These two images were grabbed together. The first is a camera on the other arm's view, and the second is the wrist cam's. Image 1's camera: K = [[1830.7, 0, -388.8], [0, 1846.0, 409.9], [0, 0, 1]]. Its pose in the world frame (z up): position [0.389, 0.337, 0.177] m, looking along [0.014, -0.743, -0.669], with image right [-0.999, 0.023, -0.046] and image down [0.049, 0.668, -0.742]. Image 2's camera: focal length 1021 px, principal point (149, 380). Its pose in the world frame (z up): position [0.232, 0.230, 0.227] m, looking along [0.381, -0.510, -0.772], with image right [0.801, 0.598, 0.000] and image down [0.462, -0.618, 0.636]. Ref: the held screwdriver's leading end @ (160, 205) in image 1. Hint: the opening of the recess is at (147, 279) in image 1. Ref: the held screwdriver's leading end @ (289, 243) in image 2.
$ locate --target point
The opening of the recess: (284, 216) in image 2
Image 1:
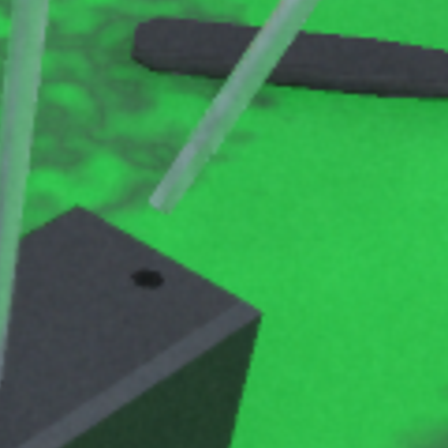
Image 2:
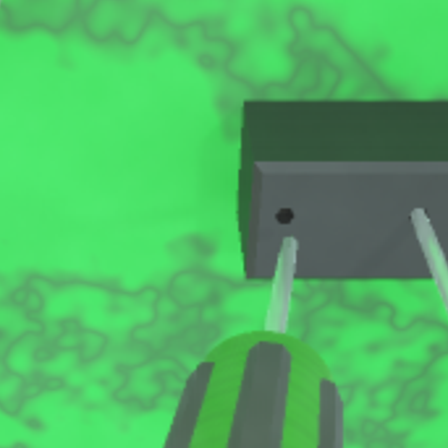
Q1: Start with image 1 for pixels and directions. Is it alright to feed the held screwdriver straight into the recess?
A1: Not yet. Tilt the held screwdriver's back end 19.4 deg to the left, pivoting on its tip. Twist it 18.4 deg clockwise, as seen from its back end. Then slide it straight in.
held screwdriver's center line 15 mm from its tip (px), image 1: (223, 112)
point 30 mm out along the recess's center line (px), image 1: (186, 70)
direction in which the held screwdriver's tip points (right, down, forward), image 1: [-0.27, 0.63, 0.73]
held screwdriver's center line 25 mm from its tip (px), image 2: (283, 277)
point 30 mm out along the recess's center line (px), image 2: (300, 294)
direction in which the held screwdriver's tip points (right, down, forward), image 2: [0.17, -0.38, 0.91]
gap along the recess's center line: 11.1 mm
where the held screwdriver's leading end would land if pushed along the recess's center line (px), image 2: (284, 216)
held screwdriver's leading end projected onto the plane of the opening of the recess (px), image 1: (147, 277)
